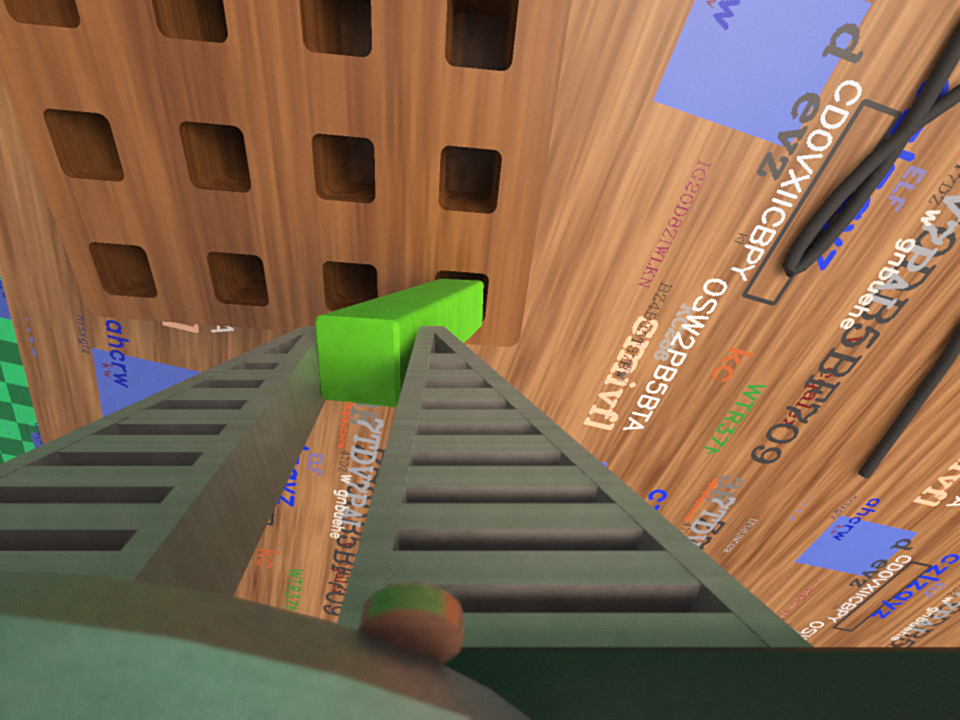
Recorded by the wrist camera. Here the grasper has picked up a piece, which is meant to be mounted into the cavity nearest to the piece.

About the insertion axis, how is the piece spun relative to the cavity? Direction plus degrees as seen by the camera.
CCW 5°
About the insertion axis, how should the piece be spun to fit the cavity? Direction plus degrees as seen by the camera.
CW 5°
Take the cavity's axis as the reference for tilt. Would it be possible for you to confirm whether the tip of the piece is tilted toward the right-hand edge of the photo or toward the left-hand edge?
It is tilted toward the right-hand edge.
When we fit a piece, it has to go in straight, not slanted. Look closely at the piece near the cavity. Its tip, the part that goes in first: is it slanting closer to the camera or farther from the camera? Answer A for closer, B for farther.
B
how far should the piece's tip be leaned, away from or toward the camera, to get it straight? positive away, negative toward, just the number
-13°
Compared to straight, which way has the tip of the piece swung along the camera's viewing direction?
Away from the camera
